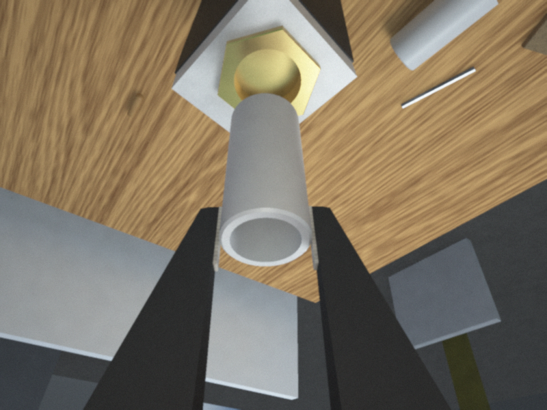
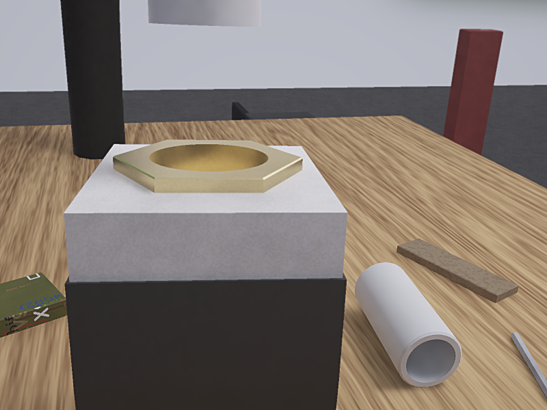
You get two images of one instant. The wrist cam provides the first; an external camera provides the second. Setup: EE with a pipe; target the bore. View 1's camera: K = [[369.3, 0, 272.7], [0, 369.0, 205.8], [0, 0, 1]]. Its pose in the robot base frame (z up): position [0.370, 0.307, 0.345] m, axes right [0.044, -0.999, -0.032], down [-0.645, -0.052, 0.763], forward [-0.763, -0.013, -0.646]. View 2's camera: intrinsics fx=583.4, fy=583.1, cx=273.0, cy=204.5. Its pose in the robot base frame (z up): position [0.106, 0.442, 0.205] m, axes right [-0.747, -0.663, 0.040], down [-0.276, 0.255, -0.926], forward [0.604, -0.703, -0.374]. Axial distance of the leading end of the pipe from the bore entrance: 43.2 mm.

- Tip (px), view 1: (265, 123)
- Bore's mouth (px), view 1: (267, 82)
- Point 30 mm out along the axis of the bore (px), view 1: (268, 109)
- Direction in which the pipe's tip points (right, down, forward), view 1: [-0.02, -0.73, 0.68]
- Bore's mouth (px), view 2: (209, 156)
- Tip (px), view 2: (205, 24)
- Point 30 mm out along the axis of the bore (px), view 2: (209, 66)
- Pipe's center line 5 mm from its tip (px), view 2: (205, 8)
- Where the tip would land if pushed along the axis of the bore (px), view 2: (205, 157)
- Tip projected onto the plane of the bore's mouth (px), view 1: (264, 82)
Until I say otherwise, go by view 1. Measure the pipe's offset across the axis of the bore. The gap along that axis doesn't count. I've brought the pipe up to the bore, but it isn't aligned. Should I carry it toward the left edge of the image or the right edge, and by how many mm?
The right edge, 2 mm
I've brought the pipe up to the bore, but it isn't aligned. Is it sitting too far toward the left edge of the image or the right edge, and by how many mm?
The left edge, 2 mm
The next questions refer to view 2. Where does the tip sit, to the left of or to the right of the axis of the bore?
Left
